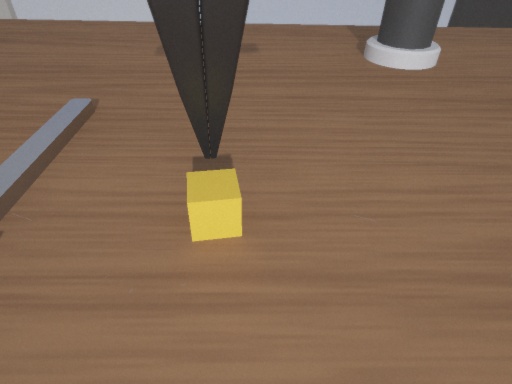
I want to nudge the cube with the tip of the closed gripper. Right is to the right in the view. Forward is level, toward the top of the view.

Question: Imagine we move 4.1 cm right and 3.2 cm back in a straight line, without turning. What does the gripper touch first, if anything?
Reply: Nothing
